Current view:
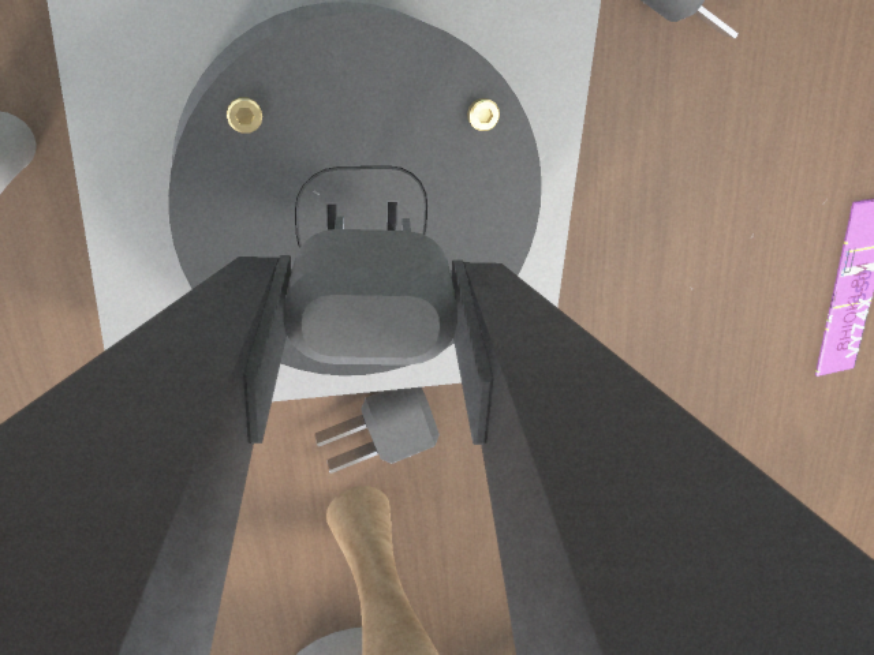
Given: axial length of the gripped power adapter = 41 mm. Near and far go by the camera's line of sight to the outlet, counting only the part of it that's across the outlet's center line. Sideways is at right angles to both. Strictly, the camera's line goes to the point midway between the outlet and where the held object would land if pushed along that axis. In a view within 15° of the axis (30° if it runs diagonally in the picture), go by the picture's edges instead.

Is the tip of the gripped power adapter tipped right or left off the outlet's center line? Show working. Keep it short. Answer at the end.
Tip at (372, 232)
30 mm back along its center line: (371, 296)
If it were straight, that would be at (409, 295)
The difference has a component of 33.3 px left
At about 6.18 px/mm, that's 33.3 / 6.18 = 5.4 mm
Its tail end leans asin(5.4 / 30) = 10° that way, so its tip points right
Final answer: Right

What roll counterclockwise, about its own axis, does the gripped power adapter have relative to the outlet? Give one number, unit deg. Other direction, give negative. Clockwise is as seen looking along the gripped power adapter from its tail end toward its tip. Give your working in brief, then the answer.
Across its tip, its midline runs from (336, 231) to (408, 233)
Matched to the outlet, that would run from (336, 231) to (408, 233)
So it's rolled about 0°
Final answer: 0

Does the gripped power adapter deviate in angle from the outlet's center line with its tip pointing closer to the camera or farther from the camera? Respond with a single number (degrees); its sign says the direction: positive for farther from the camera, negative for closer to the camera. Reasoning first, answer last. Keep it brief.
Tip at (372, 232)
30 mm back along its center line: (371, 296)
If it were straight, that would be at (409, 295)
The difference has a component of 15.8 px closer to the camera
At about 5.46 px/mm, that's 15.8 / 5.46 = 2.9 mm
Its tail end leans asin(2.9 / 30) = 6° that way, so its tip points farther from the camera
Final answer: 6

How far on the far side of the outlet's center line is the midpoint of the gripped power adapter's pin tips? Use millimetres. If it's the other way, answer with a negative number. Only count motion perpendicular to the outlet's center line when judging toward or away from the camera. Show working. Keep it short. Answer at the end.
Tip at (372, 232), outlet at (362, 219)
Gap along the axis ≈ 10.3 mm
Pushed straight in, it lands at (362, 214)
Its miss has a component of 3.6 px closer to the camera
Scale that way ≈ 4.53 px/mm
Offset = 3.6 / 4.53 = 0.8 mm
Final answer: -0.8
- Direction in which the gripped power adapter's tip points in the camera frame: [-0.07, -0.46, 0.89]
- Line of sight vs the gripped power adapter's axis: 20 degrees
